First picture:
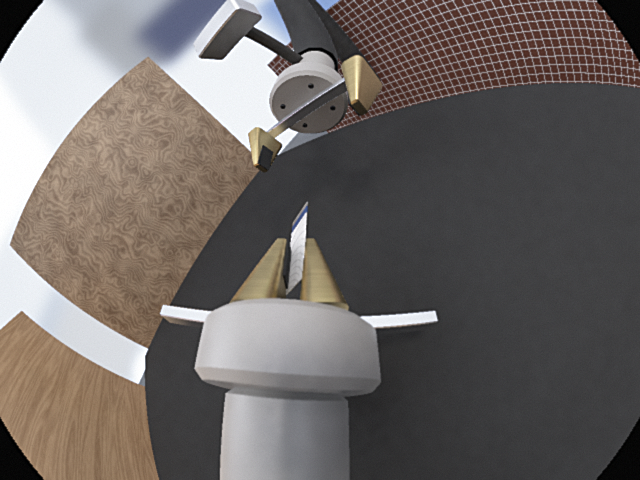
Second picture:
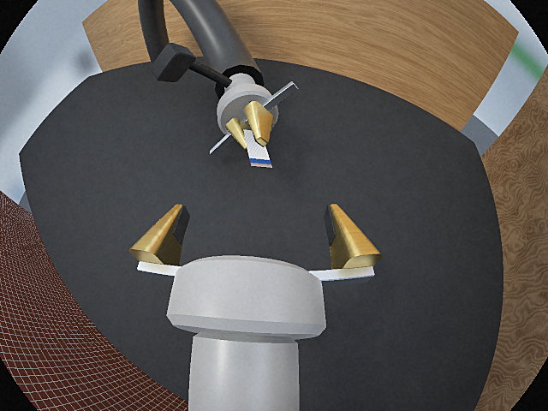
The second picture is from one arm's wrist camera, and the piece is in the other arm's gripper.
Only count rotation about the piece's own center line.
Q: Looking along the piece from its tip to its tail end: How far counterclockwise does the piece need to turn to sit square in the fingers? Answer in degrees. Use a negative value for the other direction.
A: -30
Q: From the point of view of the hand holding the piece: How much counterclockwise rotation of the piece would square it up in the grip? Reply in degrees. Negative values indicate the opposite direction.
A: +30
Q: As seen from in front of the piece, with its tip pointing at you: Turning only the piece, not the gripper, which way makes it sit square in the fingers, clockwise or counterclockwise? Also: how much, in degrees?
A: Clockwise, 30°
